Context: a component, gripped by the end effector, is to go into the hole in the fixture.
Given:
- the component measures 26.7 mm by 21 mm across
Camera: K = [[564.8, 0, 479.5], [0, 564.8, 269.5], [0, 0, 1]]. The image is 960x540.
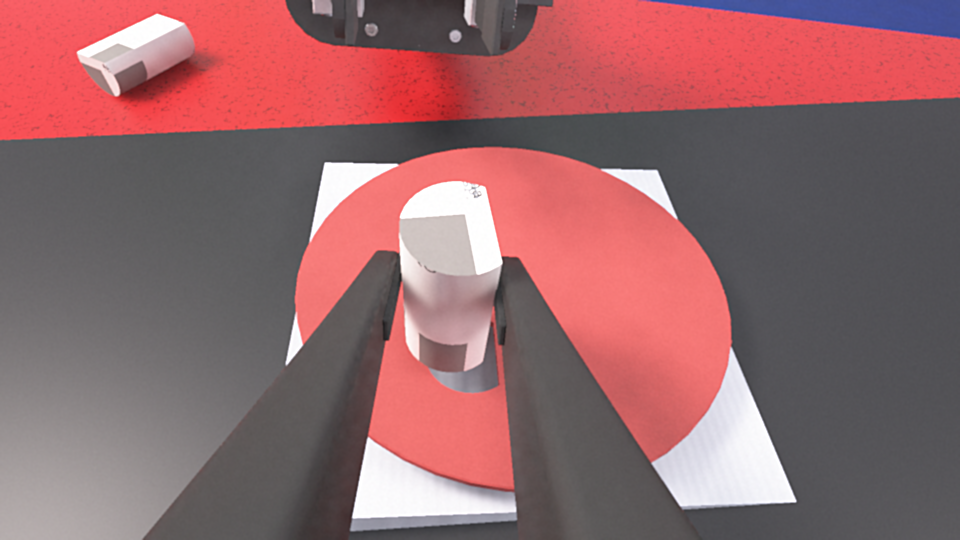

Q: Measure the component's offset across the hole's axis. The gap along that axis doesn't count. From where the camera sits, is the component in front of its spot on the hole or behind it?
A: behind
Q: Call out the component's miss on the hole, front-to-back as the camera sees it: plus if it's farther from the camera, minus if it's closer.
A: +3.9 mm
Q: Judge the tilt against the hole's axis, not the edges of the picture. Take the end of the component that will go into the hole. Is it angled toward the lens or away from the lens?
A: Away from the lens
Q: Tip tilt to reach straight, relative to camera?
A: 7.0° toward the camera.
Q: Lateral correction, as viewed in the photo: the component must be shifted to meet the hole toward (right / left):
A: Right
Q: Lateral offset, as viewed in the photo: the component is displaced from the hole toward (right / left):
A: Left
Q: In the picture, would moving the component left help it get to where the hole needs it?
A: No
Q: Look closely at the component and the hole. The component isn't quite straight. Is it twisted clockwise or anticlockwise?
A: anticlockwise
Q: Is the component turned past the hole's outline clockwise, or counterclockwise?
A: counterclockwise
